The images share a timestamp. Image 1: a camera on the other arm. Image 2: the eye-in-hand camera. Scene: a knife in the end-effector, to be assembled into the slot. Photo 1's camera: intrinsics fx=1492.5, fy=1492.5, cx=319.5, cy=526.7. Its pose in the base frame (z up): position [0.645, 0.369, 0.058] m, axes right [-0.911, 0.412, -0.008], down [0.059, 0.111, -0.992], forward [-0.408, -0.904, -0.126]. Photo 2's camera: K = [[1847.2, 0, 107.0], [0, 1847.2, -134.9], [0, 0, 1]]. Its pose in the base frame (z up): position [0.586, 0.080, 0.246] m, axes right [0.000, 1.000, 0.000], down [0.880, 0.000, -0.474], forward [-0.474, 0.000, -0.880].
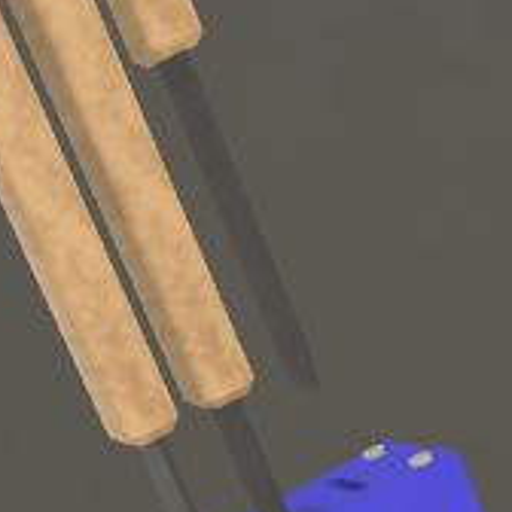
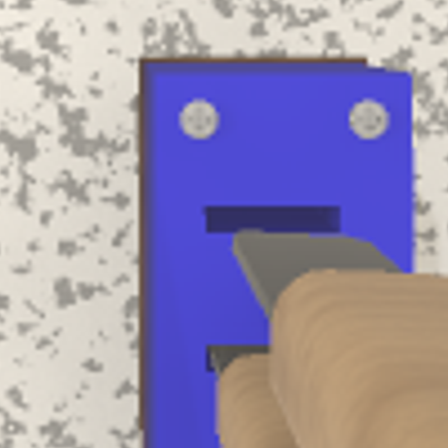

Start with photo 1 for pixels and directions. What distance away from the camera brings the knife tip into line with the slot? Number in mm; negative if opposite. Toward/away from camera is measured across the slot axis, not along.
0.2
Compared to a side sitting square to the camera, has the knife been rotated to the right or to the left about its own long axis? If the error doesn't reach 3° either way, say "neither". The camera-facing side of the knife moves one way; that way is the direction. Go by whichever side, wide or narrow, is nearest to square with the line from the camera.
right
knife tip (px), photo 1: (308, 387)
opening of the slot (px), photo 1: (345, 484)
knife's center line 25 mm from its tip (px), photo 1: (259, 268)
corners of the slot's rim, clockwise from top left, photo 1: (321, 484), (335, 477), (370, 484), (356, 492)
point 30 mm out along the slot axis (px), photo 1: (288, 347)
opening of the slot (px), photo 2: (272, 218)
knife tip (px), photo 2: (293, 236)
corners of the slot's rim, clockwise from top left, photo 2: (204, 205), (339, 205), (339, 232), (205, 232)
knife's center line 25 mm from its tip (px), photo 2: (319, 268)
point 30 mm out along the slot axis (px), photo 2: (297, 250)
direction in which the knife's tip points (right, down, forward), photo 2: [0.00, 0.08, 1.00]
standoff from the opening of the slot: 21.3 mm
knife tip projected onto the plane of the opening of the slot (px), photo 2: (275, 215)
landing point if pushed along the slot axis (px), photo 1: (348, 483)
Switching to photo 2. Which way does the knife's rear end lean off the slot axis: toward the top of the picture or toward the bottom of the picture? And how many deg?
0°
